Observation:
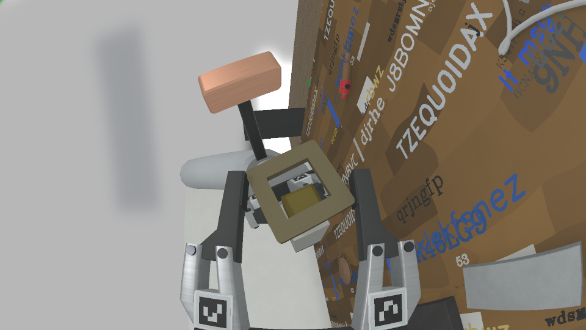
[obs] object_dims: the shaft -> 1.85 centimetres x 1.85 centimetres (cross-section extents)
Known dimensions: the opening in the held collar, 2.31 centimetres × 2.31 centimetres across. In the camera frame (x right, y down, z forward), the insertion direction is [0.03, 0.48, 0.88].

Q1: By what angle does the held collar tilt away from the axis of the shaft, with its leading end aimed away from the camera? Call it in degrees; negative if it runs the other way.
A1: 0.8

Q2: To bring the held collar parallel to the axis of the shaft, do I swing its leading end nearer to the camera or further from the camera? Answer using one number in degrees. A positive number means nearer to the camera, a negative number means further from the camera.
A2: 0.8

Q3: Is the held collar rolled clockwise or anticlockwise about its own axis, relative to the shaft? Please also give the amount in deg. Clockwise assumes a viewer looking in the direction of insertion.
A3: 2.9° anticlockwise

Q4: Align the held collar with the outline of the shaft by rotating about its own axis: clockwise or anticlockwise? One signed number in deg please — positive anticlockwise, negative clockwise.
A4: -2.9

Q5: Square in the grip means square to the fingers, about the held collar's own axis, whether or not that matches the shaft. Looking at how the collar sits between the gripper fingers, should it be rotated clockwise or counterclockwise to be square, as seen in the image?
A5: Clockwise

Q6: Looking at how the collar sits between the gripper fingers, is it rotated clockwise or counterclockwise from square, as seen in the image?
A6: Counterclockwise

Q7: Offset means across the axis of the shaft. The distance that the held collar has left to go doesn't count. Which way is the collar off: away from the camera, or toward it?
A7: away

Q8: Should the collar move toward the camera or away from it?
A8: toward
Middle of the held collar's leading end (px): (298, 189)
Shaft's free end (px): (304, 203)
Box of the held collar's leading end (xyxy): [246, 142, 354, 245]
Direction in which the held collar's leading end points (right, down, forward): [0.07, 0.47, 0.88]
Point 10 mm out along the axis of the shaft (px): (304, 196)
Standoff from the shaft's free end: 6.0 mm
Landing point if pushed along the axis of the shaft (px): (298, 194)
